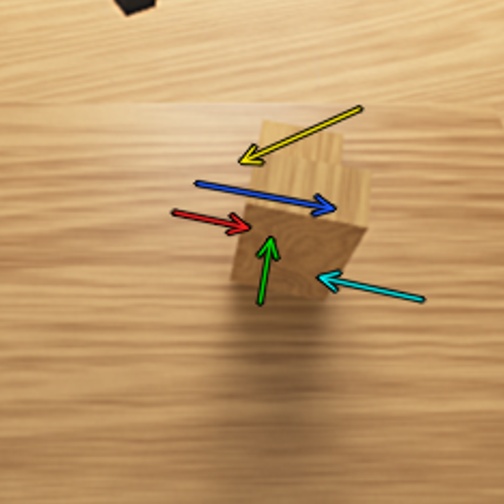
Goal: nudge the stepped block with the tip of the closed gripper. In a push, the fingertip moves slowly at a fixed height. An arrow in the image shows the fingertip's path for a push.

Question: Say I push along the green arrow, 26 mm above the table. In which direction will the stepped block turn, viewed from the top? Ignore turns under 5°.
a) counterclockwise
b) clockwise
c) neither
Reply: b
